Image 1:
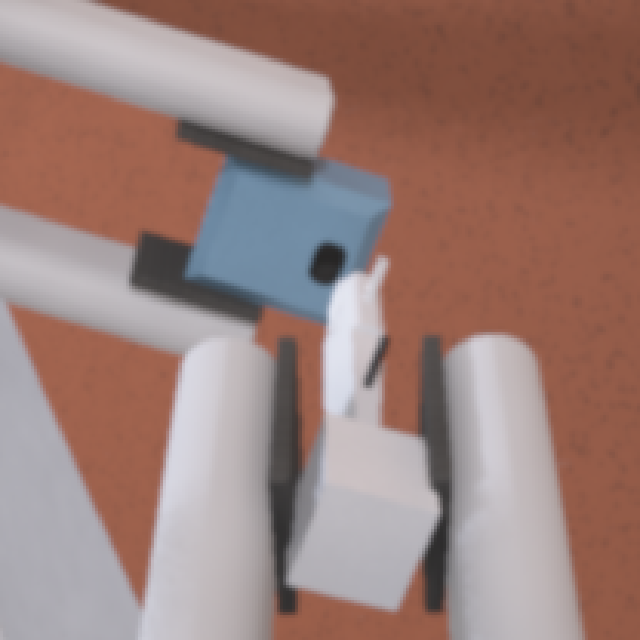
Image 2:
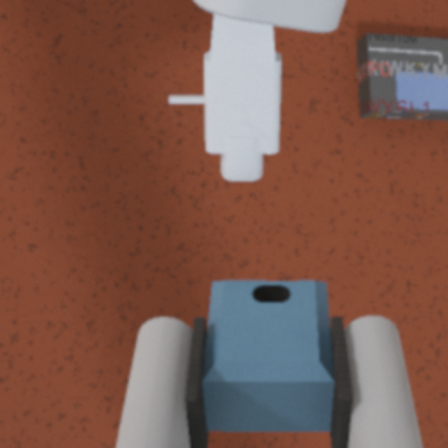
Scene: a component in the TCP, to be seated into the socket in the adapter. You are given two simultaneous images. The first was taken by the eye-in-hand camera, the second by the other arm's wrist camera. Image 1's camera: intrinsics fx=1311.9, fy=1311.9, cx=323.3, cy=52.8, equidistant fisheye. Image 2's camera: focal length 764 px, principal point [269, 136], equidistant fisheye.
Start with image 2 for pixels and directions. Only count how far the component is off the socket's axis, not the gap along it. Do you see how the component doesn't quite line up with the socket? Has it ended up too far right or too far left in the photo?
It's ended up too far left.
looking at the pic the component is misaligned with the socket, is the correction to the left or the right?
to the right
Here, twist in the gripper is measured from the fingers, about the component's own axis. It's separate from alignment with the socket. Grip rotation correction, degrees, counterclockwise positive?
+19°
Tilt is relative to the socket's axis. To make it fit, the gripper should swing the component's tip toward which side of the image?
Right
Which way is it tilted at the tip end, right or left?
left
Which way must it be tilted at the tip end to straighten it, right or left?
right
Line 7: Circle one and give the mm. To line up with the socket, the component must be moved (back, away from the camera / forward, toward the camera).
Forward, toward the camera, 1.7 mm
